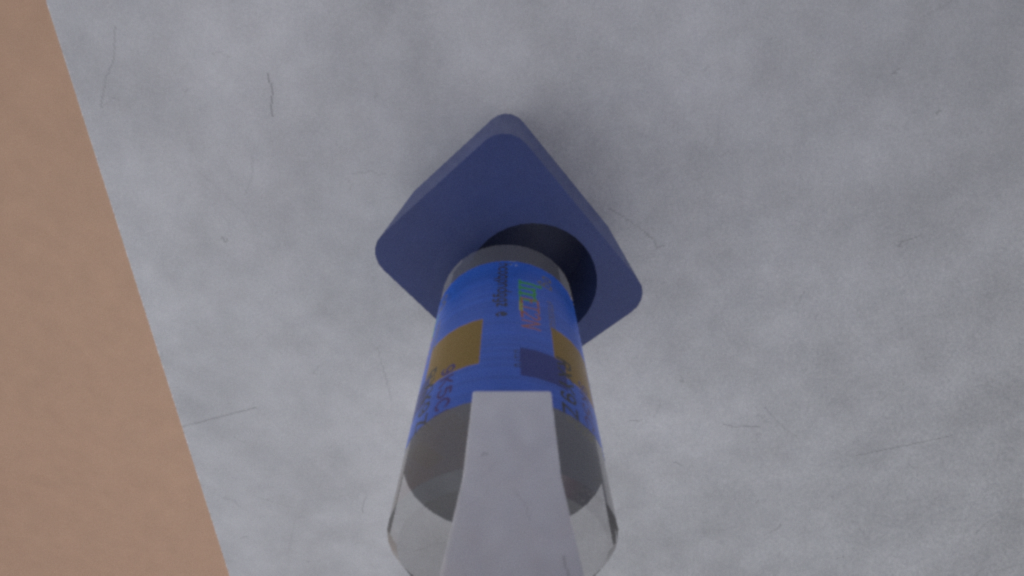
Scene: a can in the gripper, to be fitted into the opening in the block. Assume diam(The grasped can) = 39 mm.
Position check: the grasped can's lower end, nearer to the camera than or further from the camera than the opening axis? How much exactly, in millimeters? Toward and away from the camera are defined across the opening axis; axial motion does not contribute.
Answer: Further, 2.7 mm
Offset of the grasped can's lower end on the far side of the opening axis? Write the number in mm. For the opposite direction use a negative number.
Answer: +2.7
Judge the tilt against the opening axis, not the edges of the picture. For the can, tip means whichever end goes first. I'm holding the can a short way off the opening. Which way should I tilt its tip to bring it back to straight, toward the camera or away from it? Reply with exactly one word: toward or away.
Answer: away
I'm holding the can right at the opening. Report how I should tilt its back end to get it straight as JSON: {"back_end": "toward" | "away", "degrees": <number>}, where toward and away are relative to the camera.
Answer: {"back_end": "toward", "degrees": 5}
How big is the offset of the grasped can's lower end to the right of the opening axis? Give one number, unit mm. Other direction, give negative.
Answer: -7.8
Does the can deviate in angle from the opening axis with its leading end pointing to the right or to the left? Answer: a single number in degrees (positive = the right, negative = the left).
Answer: 0
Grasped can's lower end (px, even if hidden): (506, 299)
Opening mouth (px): (531, 285)
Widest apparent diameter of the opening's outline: 130 px
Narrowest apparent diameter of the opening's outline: 117 px
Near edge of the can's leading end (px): (504, 248)
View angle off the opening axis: 25°
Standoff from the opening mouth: 3.6 mm
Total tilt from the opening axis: 5°
